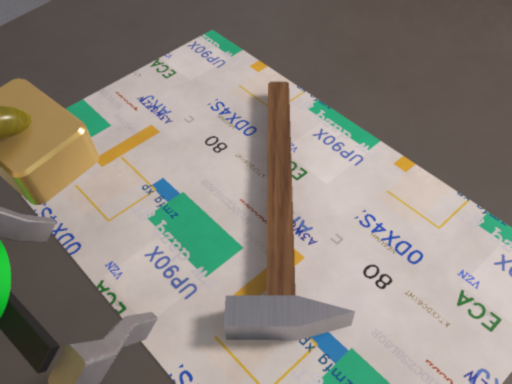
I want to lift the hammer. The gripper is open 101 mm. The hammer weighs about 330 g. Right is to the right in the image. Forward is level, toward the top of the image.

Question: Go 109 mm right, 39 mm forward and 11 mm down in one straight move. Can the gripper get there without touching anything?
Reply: Yes.
